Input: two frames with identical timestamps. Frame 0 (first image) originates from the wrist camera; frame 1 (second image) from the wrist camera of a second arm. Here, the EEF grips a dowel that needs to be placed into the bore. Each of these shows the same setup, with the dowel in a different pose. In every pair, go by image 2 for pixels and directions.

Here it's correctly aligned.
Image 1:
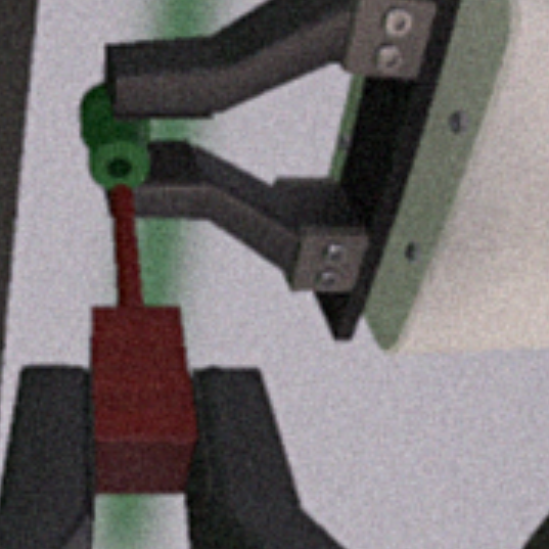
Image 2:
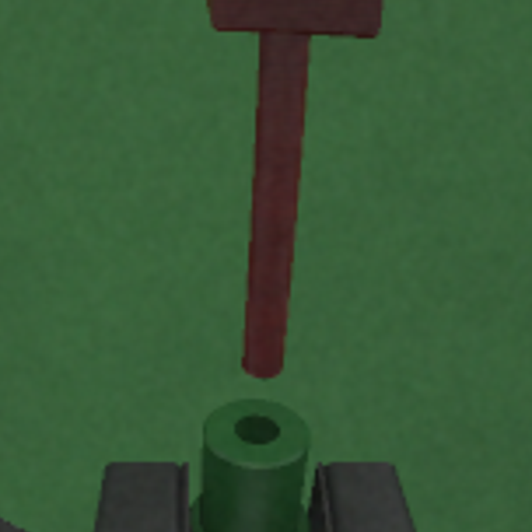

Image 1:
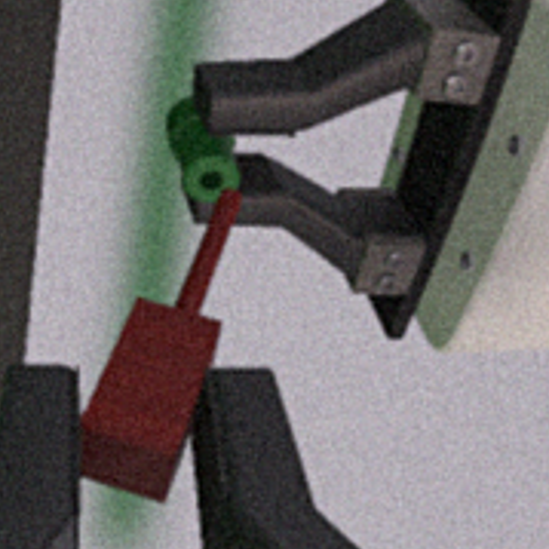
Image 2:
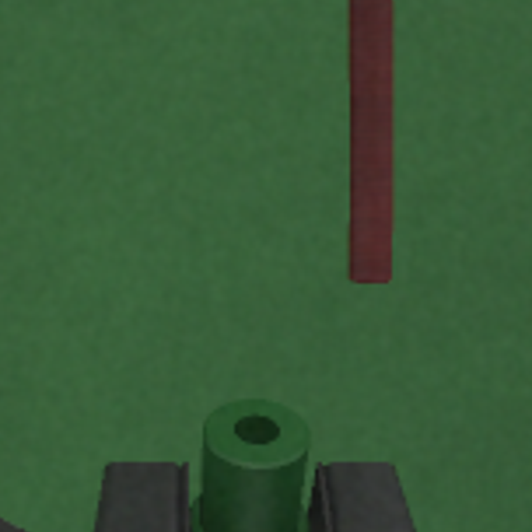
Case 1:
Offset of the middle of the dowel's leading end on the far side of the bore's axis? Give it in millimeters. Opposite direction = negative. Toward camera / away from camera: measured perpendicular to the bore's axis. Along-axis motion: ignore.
2
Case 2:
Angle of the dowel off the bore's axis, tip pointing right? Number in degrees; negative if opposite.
6
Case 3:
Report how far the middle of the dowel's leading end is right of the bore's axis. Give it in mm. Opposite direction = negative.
10
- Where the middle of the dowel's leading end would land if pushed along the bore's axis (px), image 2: (346, 429)

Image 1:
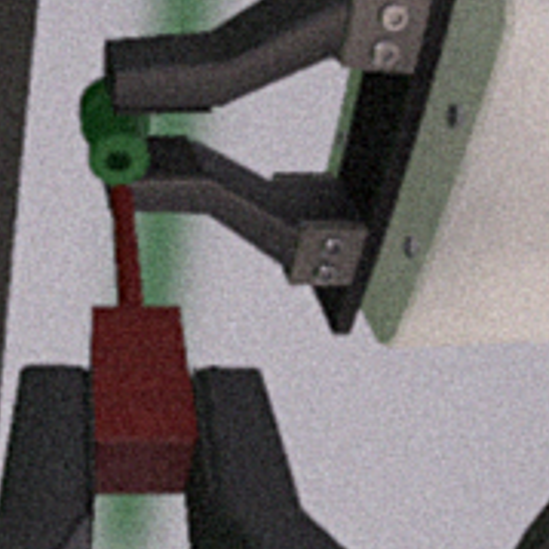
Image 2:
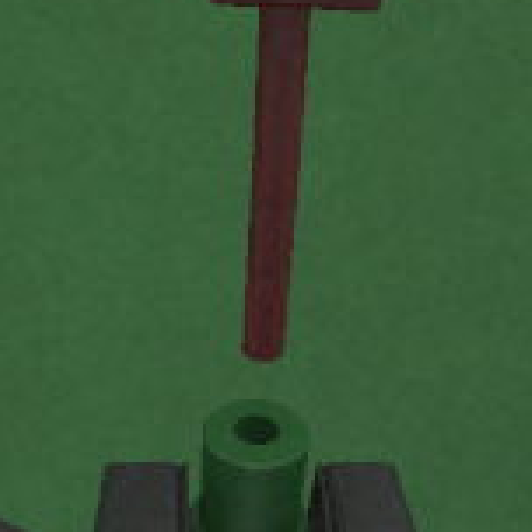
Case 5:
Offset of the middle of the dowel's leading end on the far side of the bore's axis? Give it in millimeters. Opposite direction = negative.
0
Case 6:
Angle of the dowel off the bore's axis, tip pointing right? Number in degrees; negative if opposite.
0
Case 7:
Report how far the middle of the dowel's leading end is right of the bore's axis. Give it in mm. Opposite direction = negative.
0
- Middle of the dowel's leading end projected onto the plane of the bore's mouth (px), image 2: (256, 429)
